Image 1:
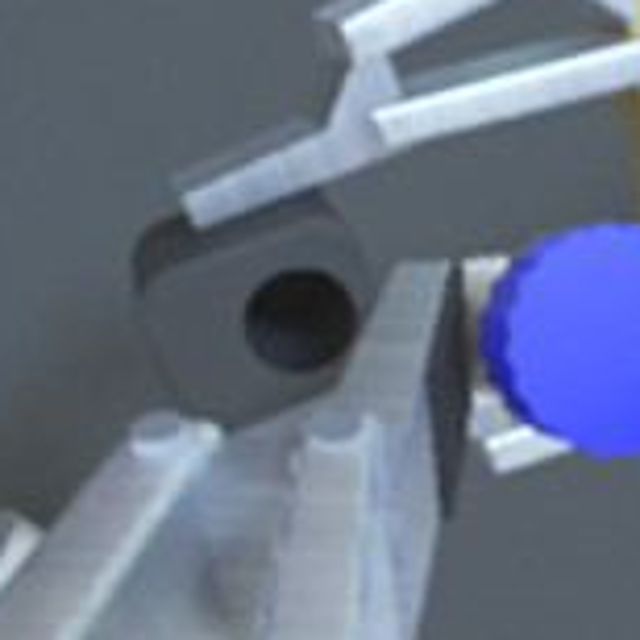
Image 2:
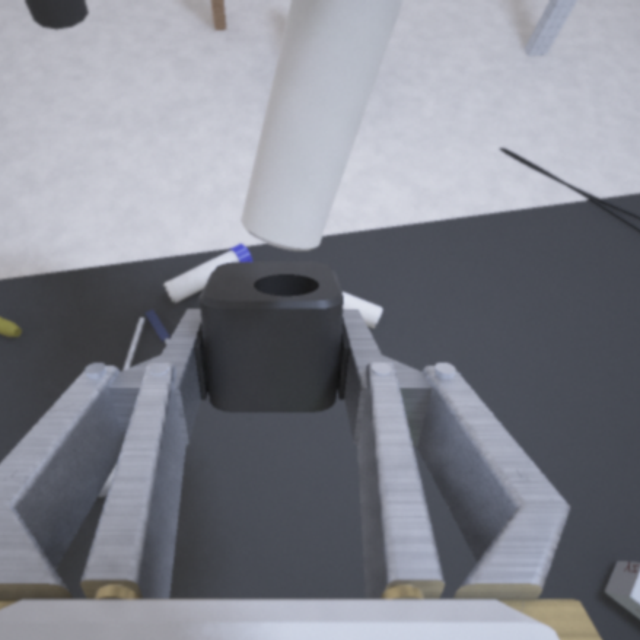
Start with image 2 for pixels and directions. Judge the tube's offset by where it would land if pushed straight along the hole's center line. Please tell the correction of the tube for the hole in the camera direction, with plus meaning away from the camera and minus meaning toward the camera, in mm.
+18.9 mm
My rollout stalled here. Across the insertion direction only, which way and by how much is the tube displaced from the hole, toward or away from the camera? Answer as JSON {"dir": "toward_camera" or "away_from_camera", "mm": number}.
{"dir": "toward_camera", "mm": 18.9}
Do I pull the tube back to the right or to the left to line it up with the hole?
right
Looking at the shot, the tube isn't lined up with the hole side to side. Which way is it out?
Left
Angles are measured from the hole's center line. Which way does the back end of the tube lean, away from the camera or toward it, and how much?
Toward the camera, 4.9 degrees.
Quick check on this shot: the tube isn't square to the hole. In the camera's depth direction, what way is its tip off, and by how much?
Away from the camera, 4.9°
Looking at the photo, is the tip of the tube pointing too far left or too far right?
It's pointing too far left.
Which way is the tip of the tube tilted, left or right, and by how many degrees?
Left, 16.0 degrees
